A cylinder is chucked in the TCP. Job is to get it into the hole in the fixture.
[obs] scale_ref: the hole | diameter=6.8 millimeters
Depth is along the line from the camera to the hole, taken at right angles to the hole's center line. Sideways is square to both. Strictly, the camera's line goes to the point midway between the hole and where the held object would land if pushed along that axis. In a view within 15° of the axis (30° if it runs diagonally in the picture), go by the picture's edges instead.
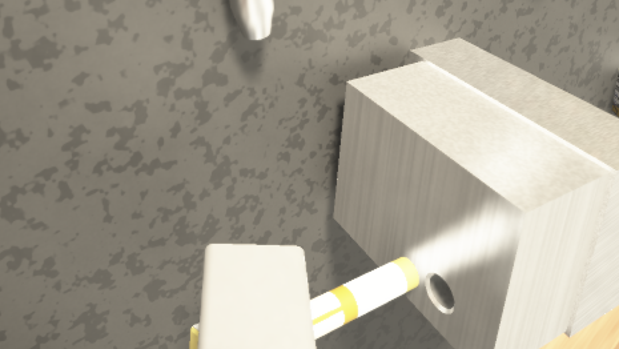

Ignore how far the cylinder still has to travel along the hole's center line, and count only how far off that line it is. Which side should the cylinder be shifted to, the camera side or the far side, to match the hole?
The camera side, 6 mm.
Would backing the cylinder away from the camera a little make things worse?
Yes
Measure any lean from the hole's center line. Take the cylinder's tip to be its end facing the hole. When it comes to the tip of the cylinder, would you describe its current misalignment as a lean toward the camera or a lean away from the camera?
Away
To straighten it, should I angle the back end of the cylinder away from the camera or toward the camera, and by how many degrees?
Away from the camera, 3 degrees
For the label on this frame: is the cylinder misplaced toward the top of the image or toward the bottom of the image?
Top
